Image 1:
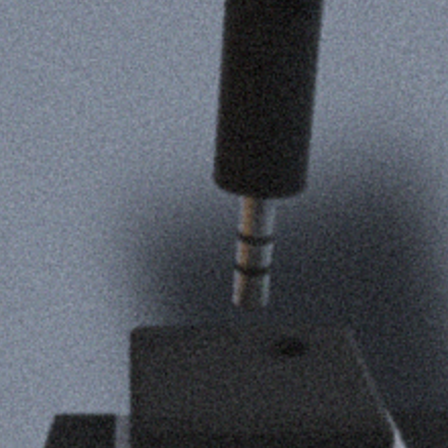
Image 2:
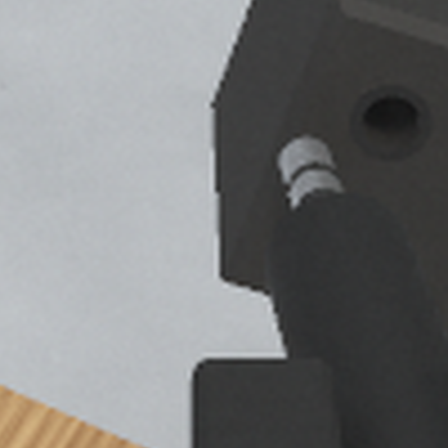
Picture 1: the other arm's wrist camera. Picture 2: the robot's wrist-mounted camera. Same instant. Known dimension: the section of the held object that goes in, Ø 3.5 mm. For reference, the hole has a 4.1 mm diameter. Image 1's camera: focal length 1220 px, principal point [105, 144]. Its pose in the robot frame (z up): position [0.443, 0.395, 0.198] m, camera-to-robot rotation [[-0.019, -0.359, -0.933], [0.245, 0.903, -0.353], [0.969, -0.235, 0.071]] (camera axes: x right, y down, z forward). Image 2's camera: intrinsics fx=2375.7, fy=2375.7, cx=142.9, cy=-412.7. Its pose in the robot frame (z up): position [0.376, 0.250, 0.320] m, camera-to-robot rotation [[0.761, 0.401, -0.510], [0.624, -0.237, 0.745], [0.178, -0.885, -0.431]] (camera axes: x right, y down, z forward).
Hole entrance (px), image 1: [286, 348]
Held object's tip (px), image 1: [249, 305]
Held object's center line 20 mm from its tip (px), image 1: [263, 125]
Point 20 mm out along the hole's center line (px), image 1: [291, 158]
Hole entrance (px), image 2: [391, 123]
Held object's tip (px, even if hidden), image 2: [304, 157]
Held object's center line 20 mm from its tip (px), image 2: [354, 311]
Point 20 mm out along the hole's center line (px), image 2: [422, 276]
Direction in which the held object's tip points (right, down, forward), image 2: [-0.09, -0.23, 0.97]
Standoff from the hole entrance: 2 mm
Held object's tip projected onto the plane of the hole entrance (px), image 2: [302, 140]
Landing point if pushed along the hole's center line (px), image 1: [249, 326]

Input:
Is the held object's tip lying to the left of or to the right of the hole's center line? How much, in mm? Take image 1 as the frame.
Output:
4 mm left

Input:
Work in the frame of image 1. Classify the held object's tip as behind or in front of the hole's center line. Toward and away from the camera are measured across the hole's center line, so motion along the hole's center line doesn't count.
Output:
Behind

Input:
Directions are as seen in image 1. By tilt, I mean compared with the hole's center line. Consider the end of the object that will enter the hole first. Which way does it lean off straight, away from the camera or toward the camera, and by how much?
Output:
Away from the camera, 4°

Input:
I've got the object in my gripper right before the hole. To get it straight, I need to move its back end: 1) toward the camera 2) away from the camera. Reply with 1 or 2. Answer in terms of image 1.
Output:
2

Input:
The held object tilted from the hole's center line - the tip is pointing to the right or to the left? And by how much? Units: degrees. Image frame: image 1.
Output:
3° left
